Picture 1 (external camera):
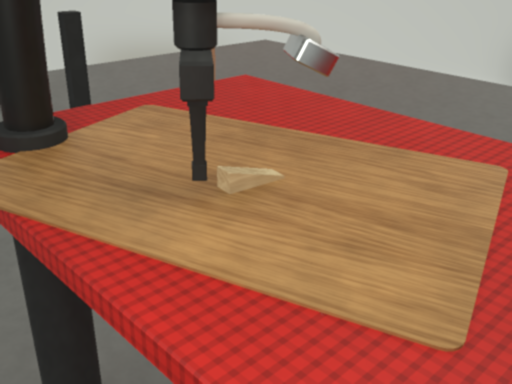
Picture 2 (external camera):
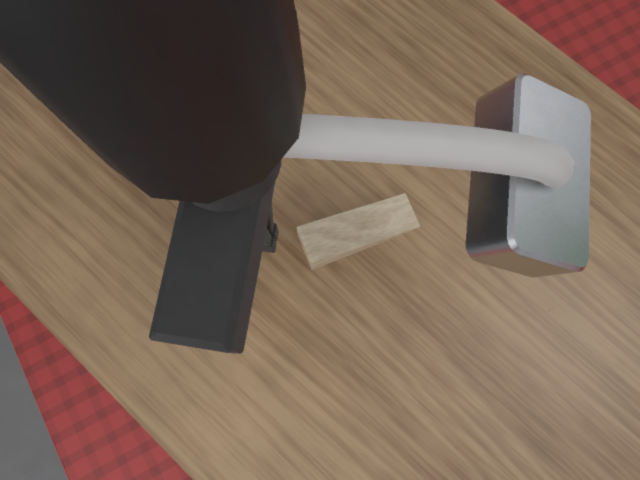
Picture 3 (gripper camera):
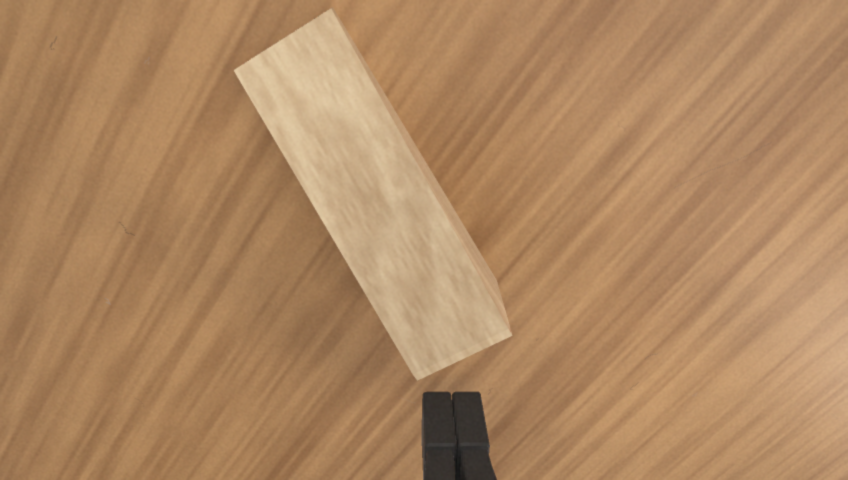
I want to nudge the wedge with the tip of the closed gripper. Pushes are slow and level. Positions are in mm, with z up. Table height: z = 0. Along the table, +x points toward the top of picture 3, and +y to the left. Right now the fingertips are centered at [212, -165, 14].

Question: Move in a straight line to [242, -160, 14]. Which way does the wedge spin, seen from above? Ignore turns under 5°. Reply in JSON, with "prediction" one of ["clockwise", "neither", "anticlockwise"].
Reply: {"prediction": "neither"}
